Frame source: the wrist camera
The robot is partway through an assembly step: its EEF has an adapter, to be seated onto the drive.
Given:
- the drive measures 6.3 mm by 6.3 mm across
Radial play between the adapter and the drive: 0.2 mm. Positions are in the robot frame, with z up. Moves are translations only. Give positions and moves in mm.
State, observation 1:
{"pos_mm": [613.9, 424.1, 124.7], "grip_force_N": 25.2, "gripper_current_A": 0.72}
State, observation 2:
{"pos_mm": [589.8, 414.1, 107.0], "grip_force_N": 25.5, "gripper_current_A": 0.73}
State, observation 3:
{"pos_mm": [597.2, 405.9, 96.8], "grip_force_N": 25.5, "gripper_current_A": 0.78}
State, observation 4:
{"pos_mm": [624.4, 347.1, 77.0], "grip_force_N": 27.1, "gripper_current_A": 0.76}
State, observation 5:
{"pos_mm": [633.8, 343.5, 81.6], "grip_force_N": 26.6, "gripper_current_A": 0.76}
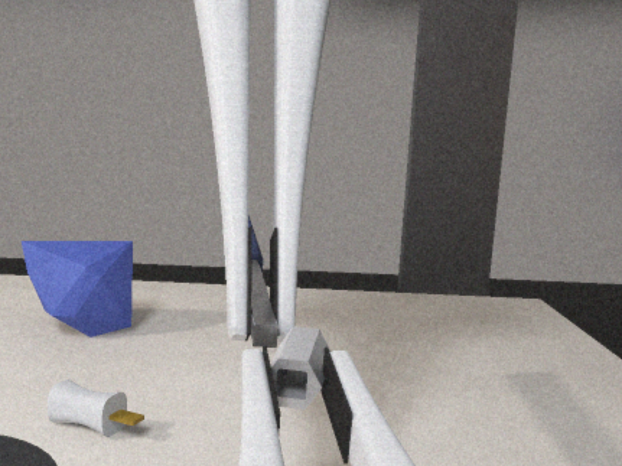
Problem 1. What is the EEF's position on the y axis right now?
343.5

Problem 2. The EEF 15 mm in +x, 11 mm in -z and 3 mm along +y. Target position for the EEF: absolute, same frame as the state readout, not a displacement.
[648.8, 346.5, 70.6]
